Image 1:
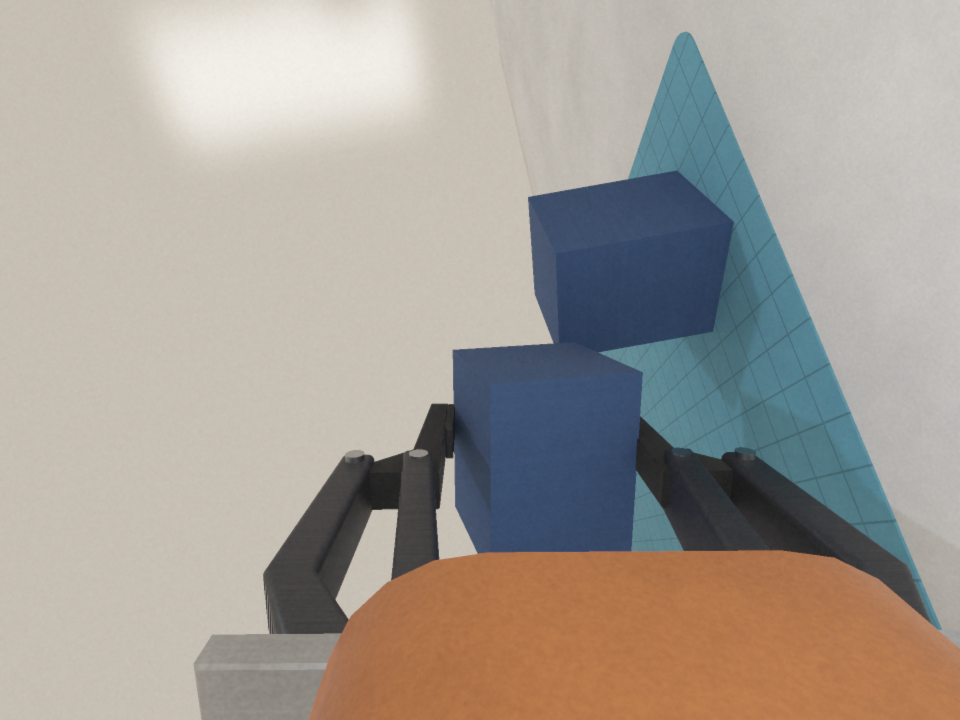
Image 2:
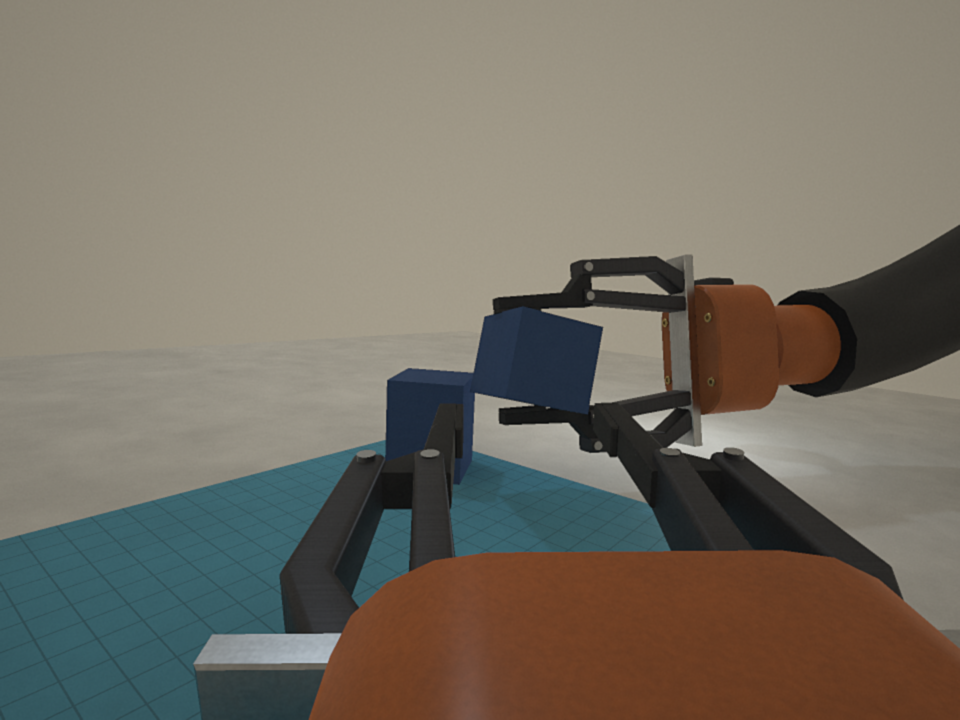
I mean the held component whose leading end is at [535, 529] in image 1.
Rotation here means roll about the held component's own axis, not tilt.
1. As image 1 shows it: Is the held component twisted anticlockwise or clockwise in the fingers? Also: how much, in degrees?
Anticlockwise, 15°
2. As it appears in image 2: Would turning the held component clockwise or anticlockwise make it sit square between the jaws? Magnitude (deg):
Anticlockwise, 15°
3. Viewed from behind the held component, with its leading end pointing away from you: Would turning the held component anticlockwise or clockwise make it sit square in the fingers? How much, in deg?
Clockwise, 15°
